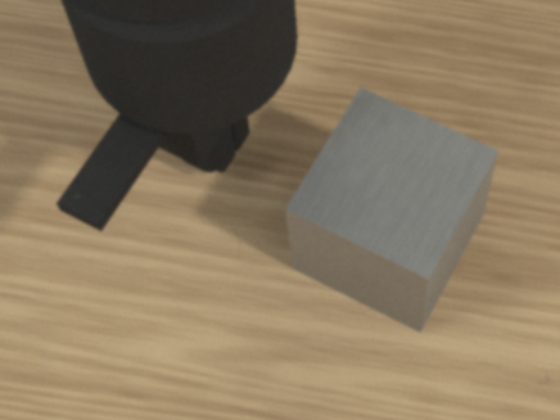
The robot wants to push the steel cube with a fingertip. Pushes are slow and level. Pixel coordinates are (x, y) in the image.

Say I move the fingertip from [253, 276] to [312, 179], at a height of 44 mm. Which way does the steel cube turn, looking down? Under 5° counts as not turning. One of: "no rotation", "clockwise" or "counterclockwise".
clockwise

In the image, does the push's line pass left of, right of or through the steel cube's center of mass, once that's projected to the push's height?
Left of it

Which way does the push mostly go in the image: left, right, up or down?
up
